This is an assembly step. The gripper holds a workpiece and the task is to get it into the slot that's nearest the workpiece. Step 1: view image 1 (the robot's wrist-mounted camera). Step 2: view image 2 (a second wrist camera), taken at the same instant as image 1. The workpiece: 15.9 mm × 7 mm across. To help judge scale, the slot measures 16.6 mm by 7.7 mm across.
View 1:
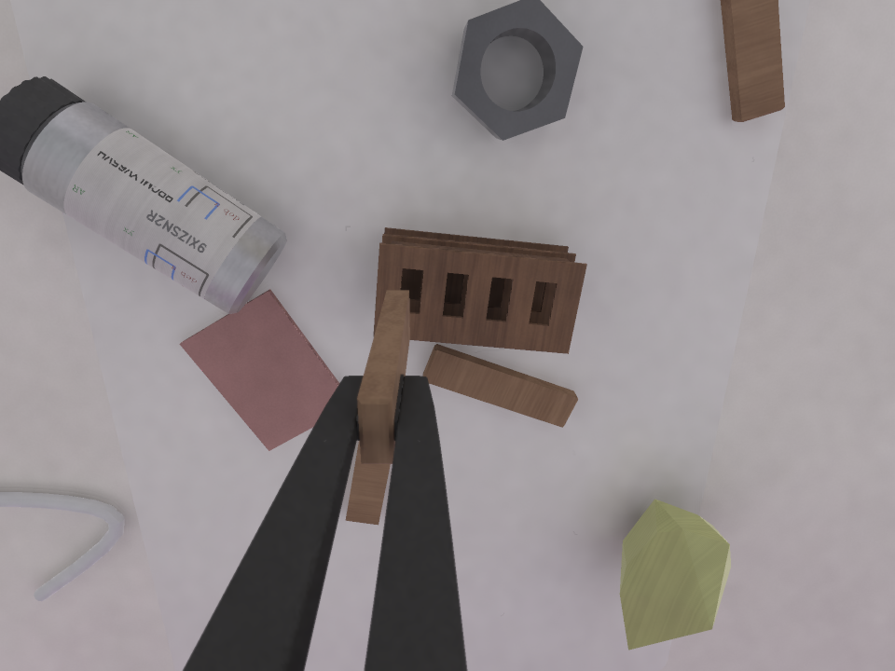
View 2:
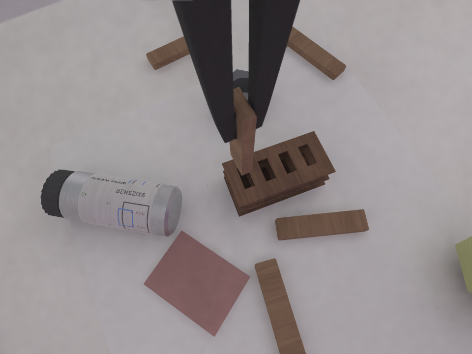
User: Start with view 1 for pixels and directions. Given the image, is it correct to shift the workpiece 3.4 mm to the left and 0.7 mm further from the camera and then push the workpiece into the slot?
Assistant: Not yet. That move goes the wrong way. Roll the workpiece 5.7 deg clockwise, as seen from its back end. Move the workpiece 3.4 mm to the right and 0.7 mm further from the camera. Then guide it straight in.
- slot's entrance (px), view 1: [411, 291]
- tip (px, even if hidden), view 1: [398, 313]
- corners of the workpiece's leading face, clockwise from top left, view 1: [389, 291], [406, 292], [407, 333], [391, 333]
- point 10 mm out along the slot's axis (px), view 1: [410, 300]
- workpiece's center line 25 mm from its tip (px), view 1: [392, 346]
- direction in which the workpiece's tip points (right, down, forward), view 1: [-0.01, -0.40, 0.92]
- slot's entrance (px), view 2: [245, 177]
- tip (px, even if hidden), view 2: [241, 163]
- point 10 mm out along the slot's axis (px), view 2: [246, 171]
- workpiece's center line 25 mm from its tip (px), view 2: [240, 146]
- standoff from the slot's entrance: 26.4 mm
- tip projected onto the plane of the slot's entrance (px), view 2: [240, 177]
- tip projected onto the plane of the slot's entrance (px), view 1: [401, 288]
